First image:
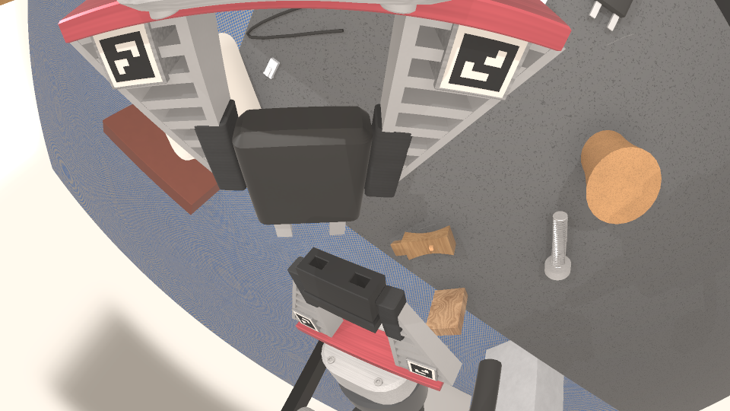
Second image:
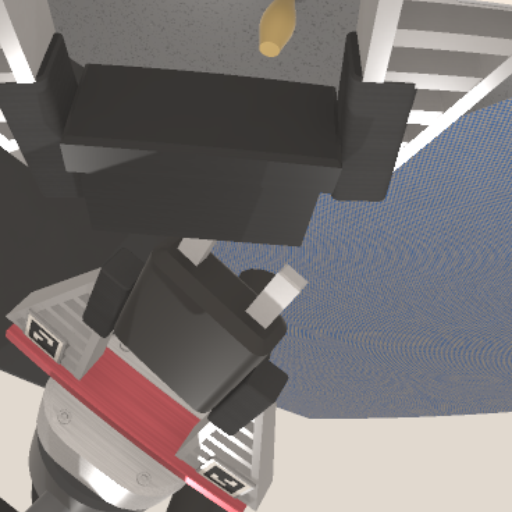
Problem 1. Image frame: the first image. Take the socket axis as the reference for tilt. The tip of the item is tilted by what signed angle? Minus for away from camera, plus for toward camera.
-20°
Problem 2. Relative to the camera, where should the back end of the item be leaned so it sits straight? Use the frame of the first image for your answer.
Away from the camera
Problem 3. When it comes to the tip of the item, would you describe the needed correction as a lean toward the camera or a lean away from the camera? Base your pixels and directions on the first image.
Toward
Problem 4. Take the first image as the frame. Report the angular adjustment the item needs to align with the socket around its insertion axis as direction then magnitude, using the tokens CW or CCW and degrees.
CW 36
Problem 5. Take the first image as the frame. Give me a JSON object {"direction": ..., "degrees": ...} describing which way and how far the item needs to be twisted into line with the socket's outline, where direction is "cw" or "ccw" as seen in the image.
{"direction": "cw", "degrees": 36}
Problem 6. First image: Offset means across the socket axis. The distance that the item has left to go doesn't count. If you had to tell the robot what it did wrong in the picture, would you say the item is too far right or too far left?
I'd say it's too far left.
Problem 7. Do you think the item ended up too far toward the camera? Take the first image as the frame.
No
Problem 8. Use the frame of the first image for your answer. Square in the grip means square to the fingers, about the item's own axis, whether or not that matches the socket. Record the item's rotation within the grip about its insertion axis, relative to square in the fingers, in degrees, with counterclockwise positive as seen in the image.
+6°
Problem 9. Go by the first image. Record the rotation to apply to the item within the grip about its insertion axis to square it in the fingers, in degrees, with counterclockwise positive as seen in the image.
-6°
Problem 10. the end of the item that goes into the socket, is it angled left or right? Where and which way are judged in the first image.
left
